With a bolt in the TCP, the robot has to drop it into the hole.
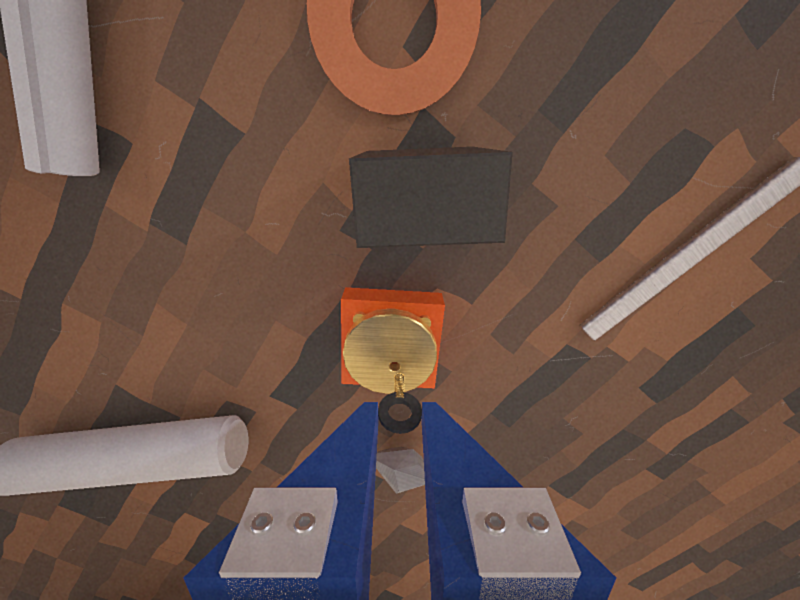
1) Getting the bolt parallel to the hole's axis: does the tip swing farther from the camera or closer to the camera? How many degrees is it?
15° farther
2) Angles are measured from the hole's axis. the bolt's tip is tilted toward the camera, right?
yes
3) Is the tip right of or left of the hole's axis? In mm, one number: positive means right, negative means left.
2
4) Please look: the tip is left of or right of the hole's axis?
right
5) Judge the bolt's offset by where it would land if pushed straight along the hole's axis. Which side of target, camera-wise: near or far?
Far.
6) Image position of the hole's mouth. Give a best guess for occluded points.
(394, 366)
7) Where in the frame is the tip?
(399, 376)
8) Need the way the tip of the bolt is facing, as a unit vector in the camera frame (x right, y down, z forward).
[-0.02, -0.64, 0.77]
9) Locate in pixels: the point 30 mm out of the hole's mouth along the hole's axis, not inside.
(393, 424)
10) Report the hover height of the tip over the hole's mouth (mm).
2
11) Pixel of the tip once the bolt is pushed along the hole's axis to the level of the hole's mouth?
(399, 372)
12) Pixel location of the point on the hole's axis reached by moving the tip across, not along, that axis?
(394, 370)
